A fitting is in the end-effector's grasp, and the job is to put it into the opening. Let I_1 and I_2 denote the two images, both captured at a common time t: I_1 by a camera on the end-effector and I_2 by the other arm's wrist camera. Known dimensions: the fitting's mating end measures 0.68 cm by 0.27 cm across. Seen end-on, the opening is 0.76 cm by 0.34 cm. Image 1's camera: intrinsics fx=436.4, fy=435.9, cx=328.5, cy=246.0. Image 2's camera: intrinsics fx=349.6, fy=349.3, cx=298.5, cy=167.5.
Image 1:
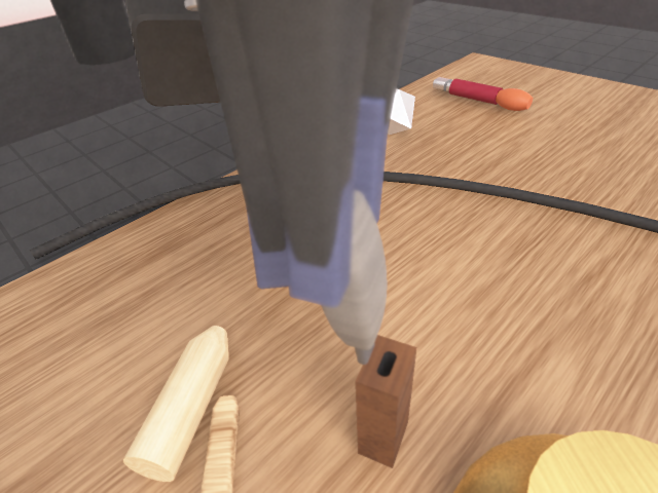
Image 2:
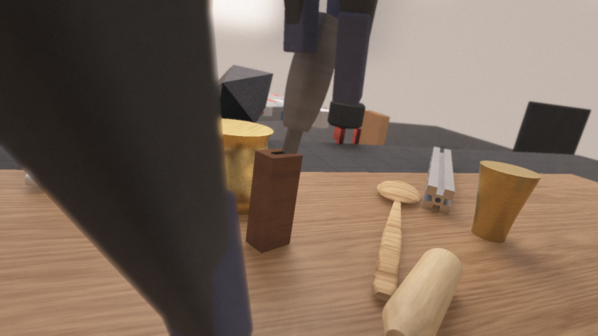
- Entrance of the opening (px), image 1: (386, 363)
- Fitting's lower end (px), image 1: (366, 352)
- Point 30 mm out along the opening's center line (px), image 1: (390, 277)
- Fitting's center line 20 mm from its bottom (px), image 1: (357, 305)
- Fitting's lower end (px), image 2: (289, 152)
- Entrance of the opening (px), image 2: (279, 152)
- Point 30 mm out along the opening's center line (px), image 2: (289, 72)
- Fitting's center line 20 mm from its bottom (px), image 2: (303, 99)
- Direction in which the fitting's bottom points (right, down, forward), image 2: [-0.26, 0.94, 0.23]
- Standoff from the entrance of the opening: 1.7 mm
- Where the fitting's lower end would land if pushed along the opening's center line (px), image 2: (288, 156)
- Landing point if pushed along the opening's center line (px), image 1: (366, 356)

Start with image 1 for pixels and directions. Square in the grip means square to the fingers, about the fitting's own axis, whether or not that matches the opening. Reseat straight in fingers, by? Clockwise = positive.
-6.0°

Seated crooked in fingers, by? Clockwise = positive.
+6.0°

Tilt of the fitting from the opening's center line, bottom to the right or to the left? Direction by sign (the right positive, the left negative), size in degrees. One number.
5.1

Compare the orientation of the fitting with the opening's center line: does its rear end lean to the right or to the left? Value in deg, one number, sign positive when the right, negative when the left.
-5.1

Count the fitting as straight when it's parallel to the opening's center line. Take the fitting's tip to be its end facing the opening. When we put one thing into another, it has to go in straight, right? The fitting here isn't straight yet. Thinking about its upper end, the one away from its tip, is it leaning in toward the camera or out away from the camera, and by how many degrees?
In toward the camera, 6.1 degrees.

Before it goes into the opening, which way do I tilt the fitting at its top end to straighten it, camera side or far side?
Far side

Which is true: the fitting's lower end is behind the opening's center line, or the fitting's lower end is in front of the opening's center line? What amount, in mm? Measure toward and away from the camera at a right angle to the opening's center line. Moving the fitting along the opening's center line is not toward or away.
Behind, 1.8 mm

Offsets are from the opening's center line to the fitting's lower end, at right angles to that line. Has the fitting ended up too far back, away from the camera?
Yes
